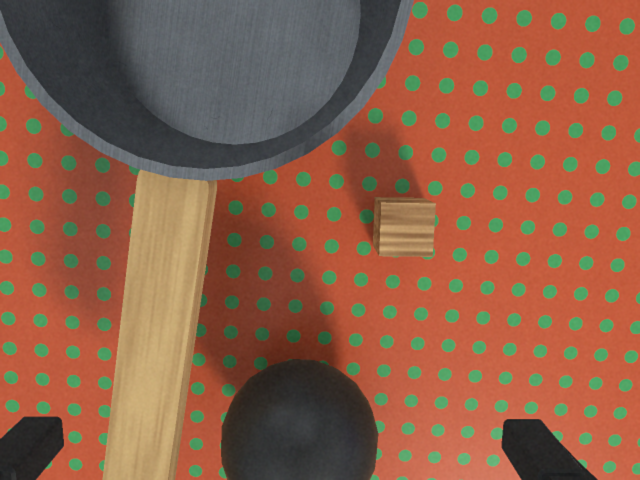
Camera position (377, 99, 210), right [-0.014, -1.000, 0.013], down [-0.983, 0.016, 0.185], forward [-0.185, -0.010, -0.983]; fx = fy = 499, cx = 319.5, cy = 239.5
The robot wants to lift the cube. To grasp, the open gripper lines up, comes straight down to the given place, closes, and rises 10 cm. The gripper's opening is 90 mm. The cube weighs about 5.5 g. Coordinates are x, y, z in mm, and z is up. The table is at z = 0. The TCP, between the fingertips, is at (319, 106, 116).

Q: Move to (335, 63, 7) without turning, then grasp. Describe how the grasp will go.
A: It's held firmly, and lifts cleanly.

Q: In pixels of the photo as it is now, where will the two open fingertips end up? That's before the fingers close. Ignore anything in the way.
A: (293, 246) and (508, 248)

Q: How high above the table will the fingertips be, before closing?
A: 7 mm
